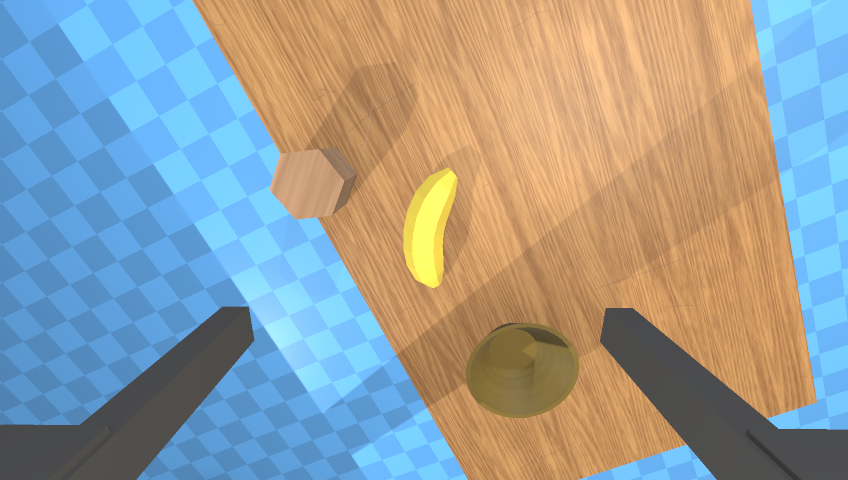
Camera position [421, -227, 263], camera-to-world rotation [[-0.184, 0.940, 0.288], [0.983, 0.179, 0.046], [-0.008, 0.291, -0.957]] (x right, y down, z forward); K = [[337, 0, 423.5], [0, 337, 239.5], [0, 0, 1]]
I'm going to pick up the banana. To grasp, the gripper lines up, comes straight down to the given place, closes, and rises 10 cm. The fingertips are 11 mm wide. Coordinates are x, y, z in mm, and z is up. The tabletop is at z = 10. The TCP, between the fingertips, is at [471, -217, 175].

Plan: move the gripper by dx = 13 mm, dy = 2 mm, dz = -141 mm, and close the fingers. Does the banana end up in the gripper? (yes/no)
no

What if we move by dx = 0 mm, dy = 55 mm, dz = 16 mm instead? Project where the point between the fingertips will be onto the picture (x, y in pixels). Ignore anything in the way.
[637, 390]

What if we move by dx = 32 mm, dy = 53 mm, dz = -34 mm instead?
[534, 365]

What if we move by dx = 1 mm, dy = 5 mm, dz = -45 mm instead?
[438, 268]

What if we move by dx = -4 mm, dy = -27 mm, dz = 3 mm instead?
[334, 298]
